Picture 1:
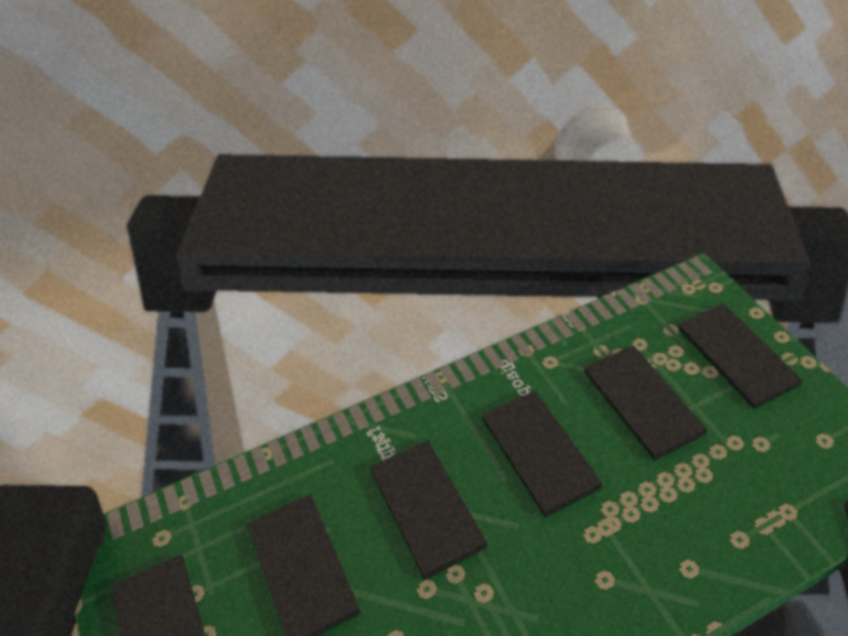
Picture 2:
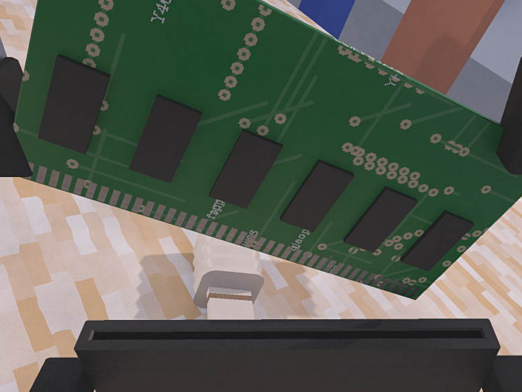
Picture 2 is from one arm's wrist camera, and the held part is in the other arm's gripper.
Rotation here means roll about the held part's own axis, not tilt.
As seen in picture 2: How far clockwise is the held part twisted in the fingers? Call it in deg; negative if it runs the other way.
-4.5

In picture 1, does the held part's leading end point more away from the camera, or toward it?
Away

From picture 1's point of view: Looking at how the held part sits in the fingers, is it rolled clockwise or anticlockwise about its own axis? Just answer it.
Anticlockwise

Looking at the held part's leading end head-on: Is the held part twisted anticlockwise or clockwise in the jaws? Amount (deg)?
Clockwise, 4.5 degrees
